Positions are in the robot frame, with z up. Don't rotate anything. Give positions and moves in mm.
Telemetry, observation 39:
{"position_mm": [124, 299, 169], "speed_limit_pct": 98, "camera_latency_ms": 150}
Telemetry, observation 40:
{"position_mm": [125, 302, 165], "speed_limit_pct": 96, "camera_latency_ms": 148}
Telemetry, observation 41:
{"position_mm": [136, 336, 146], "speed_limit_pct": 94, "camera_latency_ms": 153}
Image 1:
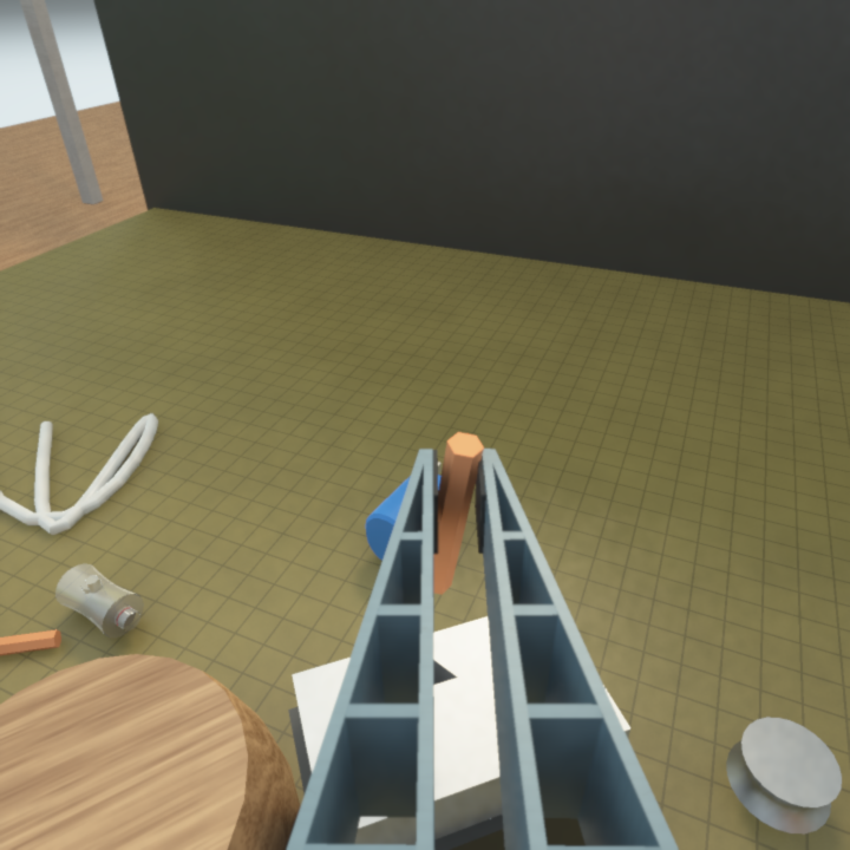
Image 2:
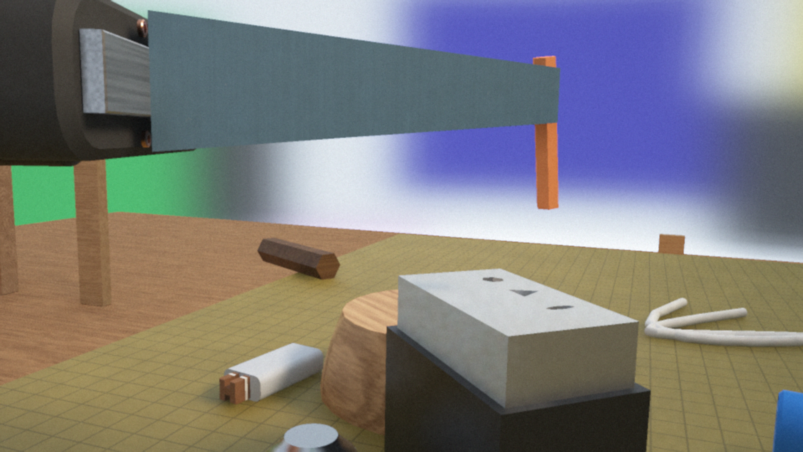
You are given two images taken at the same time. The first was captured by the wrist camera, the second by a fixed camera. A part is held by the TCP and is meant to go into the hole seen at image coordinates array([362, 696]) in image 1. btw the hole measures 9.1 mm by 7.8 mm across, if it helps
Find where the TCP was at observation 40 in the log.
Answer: [125, 302, 165]
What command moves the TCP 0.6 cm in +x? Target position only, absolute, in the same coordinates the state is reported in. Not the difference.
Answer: [142, 336, 146]
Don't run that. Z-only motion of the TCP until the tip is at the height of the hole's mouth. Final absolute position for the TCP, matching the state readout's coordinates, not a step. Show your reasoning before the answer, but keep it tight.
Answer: Now at [136, 336, 146]
Move by [0, 0, -30]
x: 136 + 0 = 136
y: 336 + 0 = 336
z: 146 - 30 = 116
So: [136, 336, 116]
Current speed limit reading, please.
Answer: 94%
